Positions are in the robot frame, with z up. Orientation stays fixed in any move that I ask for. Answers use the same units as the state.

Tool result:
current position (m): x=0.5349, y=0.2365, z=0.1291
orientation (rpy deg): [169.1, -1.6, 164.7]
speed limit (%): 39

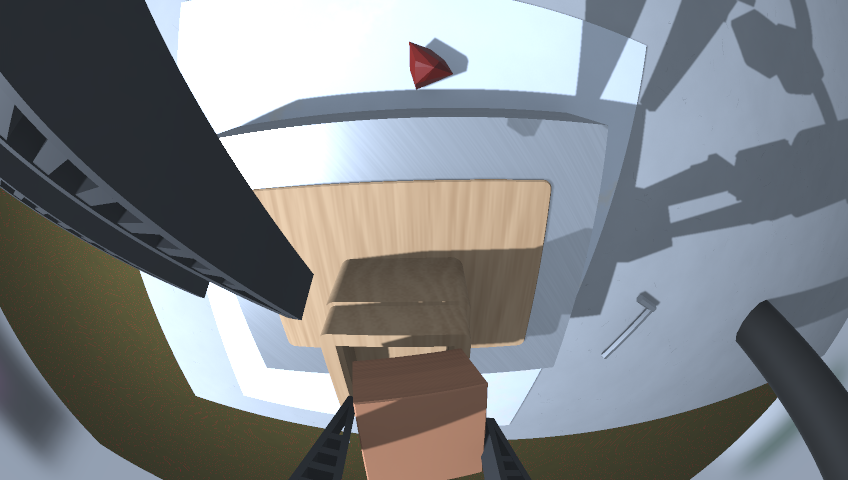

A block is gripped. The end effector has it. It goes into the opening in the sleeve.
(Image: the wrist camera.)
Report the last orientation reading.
[169.1, -1.6, 164.7]
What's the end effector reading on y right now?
0.2365 m
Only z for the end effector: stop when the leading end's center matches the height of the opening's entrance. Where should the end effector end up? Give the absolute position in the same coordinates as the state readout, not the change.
x=0.5349, y=0.2365, z=0.1178
